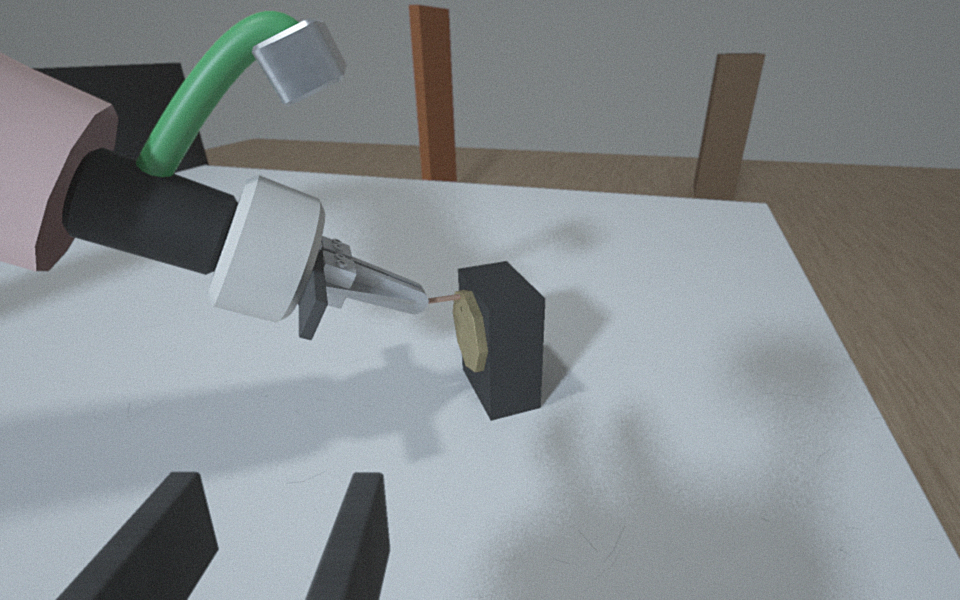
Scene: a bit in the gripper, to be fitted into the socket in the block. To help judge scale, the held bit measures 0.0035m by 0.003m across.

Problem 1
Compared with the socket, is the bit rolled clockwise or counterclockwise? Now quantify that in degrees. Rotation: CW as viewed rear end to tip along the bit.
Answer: Hard to tell from this view: somewhere between 57 degrees clockwise and 25 degrees counterclockwise. I'd look again from closer, or from another side.
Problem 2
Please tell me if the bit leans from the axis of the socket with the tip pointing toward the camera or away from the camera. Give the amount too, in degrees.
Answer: Unclear from this view: somewhere between 29 degrees toward and 3 degrees away. A closer look or another angle would help.
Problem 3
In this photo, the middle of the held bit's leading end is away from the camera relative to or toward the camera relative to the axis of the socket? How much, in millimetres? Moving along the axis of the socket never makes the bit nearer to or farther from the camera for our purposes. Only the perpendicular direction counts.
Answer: Unclear from this view: probably between 6.0 mm toward and 5.0 mm away. I'd look again from closer, or from another side.
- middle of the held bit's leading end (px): (460, 296)
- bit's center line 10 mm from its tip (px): (444, 298)
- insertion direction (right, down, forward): [0.94, -0.17, 0.28]
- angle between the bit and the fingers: 30 degrees
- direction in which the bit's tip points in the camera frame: [0.96, -0.14, 0.23]
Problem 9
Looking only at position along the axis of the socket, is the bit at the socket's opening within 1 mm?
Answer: yes
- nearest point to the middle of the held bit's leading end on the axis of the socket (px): (460, 308)
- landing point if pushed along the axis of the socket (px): (460, 296)
